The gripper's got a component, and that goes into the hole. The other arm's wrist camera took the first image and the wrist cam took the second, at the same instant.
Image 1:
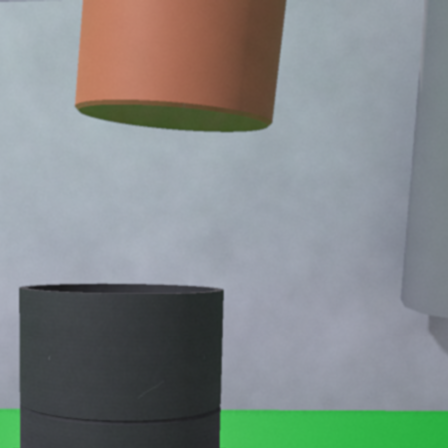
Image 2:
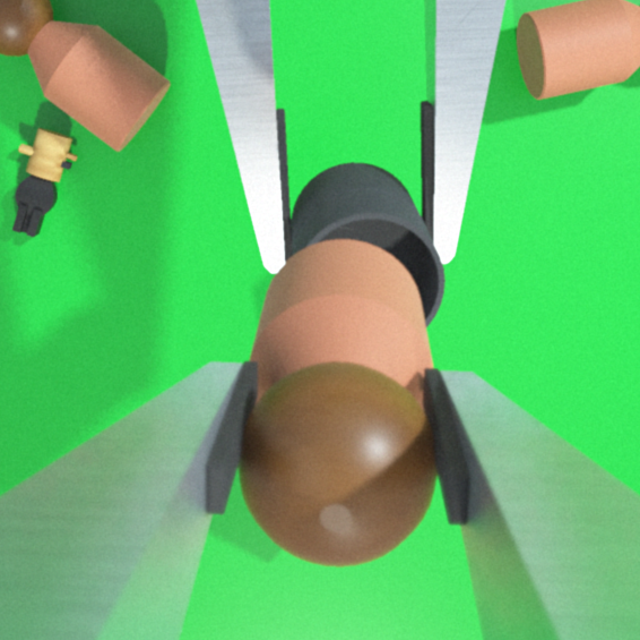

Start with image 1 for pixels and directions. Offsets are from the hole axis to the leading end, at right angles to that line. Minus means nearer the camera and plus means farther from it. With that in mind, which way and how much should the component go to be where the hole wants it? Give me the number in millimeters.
+4.1 mm
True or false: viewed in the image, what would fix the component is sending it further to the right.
False
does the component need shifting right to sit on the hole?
no
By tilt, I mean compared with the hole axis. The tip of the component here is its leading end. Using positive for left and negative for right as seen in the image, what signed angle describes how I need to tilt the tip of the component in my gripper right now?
-5°
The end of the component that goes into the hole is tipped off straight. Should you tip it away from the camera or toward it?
toward
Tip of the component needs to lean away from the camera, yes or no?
No
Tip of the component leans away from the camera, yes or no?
Yes
